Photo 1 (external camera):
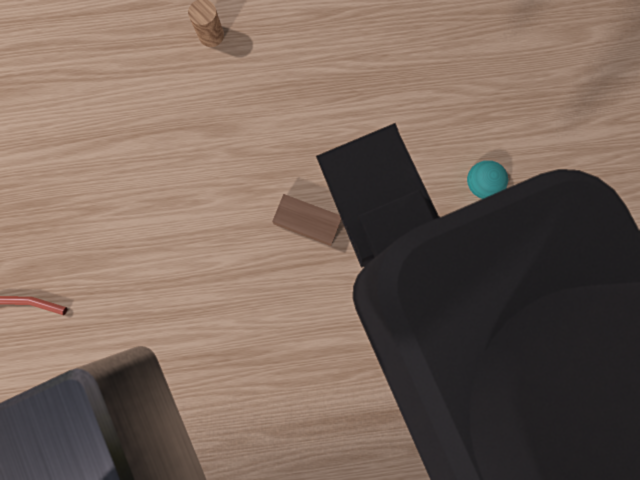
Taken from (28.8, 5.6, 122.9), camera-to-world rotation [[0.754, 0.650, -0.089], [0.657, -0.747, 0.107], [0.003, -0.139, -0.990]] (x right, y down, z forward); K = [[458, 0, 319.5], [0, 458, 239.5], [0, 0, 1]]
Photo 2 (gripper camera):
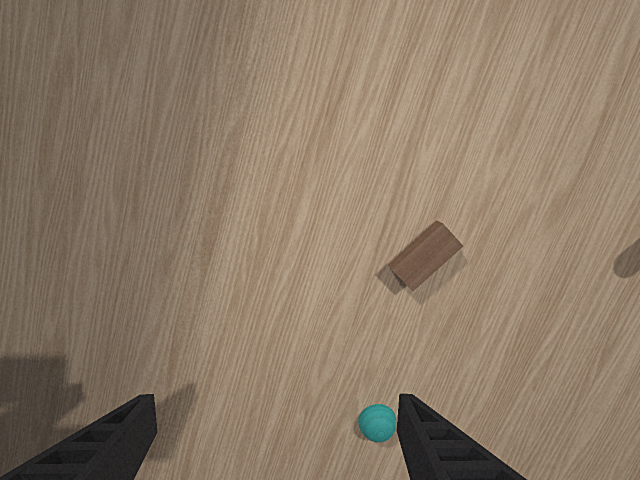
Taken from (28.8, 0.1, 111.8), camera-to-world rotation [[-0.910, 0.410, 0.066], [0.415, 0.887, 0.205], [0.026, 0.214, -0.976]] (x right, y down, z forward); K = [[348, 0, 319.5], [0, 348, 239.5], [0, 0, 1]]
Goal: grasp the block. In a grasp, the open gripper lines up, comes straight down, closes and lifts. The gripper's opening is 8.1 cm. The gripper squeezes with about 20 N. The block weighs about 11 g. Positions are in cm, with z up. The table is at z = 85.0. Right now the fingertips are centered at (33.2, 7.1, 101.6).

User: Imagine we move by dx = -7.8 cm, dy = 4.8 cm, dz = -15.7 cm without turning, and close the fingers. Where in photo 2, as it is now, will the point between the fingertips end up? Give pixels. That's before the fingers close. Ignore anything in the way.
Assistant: (411, 283)

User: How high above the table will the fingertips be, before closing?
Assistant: 0.8 cm

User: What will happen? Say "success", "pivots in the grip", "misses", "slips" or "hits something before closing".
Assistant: slips

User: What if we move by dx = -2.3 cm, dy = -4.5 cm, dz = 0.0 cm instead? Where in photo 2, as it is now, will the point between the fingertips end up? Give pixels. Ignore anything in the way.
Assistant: (282, 268)

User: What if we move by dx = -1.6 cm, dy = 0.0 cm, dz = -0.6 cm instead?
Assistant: (320, 383)
